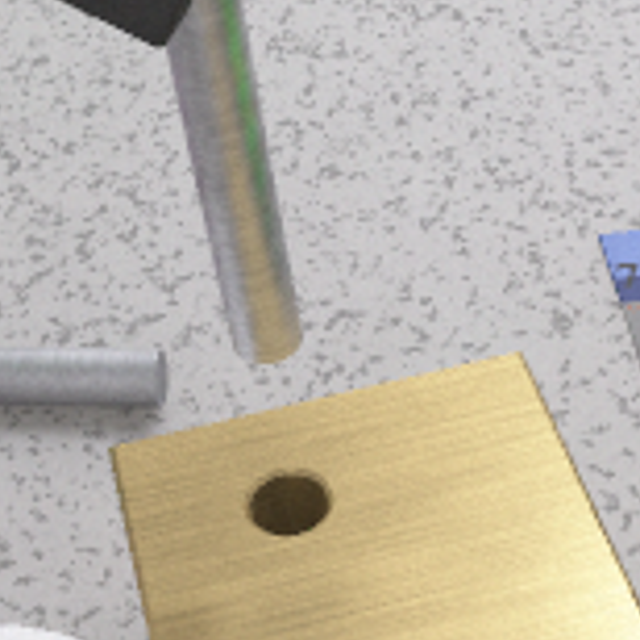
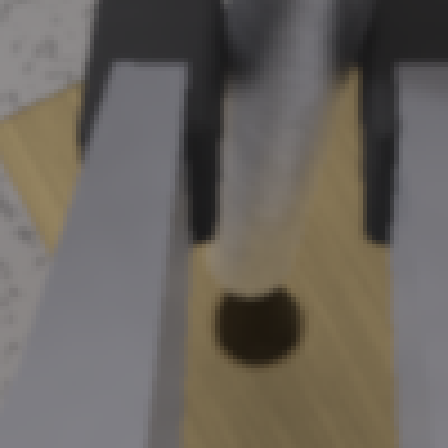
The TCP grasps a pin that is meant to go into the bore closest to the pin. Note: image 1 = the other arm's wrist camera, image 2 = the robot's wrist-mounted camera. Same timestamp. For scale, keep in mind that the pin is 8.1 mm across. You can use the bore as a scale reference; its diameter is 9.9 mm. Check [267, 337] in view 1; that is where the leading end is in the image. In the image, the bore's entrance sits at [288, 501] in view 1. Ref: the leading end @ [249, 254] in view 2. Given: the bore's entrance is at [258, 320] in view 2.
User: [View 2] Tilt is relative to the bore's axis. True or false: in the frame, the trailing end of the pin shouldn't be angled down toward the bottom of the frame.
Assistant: True

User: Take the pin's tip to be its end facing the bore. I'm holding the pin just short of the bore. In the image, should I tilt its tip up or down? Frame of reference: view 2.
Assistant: Down

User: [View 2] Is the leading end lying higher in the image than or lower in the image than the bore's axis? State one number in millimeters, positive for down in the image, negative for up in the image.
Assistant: -0.2

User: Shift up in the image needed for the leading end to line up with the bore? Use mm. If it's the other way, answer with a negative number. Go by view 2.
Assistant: -0.2

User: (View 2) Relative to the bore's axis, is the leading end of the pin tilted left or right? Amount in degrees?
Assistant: Left, 3.7°
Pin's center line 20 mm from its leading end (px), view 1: [240, 205]
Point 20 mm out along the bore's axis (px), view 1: [271, 387]
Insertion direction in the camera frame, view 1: [-0.02, 0.70, 0.71]
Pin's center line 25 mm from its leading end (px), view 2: [264, 179]
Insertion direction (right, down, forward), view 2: [-0.02, 0.34, 0.94]
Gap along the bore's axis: 27.5 mm
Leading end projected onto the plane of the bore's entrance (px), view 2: [254, 319]
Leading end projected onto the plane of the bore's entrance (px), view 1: [291, 498]

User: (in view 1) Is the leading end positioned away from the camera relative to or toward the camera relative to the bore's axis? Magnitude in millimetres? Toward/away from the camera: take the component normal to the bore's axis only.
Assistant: Away, 0.4 mm
